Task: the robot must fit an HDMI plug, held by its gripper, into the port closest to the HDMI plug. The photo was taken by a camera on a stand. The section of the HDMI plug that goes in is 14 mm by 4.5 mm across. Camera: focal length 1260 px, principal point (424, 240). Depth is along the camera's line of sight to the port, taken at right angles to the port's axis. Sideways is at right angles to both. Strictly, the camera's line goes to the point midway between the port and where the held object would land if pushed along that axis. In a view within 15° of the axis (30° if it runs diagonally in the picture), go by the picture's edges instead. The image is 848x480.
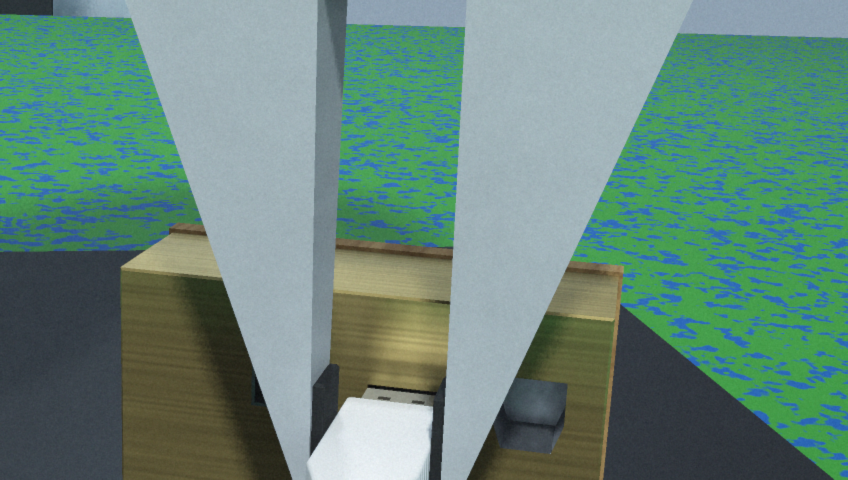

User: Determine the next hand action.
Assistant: It's lined up and straight, so push it straight in.
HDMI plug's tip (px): (405, 403)
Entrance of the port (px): (405, 401)
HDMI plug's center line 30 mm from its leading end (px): (369, 472)
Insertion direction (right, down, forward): [0.17, -0.24, 0.95]
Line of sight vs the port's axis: 24 deg
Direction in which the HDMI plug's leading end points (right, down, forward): [0.17, -0.24, 0.95]
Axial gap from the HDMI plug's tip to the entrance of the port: 1.0 mm
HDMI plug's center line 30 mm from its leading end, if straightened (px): (369, 473)
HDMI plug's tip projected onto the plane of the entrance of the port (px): (406, 401)
